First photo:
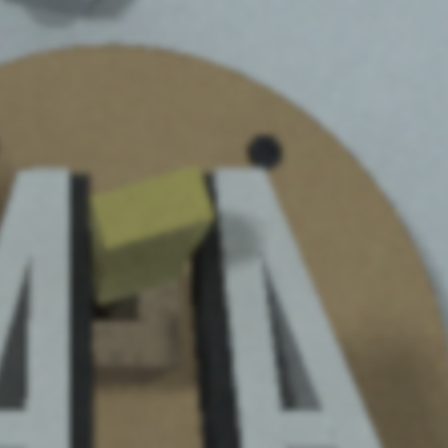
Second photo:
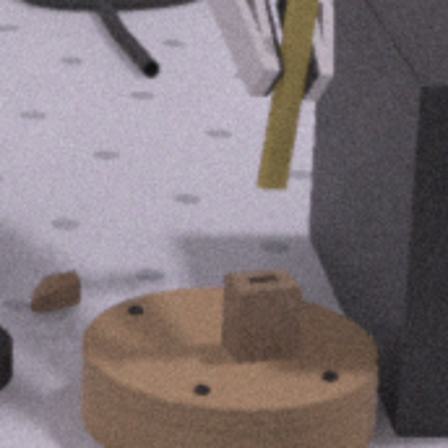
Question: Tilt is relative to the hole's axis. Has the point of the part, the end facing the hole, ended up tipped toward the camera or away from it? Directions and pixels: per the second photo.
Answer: Toward the camera
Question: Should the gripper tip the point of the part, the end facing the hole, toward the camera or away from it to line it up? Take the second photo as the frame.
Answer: Away from it
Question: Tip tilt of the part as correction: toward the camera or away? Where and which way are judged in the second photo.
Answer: As correction, the tip should be tilted 6.8° away from the camera.
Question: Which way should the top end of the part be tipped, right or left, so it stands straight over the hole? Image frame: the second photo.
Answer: It should be tipped left.
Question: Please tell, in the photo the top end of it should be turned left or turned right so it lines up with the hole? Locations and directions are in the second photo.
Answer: left
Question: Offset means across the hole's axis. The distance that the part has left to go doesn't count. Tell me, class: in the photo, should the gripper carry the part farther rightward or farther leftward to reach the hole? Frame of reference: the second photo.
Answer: It should carry it farther leftward.
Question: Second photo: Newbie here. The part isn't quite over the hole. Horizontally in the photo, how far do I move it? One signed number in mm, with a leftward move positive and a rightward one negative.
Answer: +1 mm
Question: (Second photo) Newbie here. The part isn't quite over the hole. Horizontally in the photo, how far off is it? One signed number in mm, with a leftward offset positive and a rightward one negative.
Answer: -1 mm
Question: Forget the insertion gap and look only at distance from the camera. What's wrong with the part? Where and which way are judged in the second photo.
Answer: Too far from the camera.
